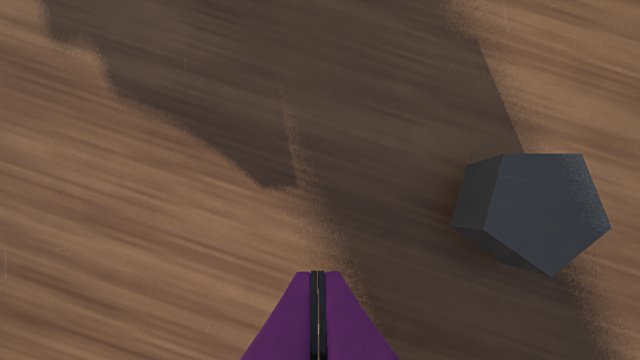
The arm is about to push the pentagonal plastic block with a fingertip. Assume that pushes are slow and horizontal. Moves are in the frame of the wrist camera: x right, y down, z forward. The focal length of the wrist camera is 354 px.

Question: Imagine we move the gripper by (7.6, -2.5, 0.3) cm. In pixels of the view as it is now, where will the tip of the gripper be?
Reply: (535, 208)

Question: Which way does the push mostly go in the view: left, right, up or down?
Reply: right

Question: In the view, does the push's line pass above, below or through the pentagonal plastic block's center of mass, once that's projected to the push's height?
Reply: Through it

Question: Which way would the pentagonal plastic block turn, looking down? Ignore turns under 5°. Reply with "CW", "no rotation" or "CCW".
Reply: no rotation
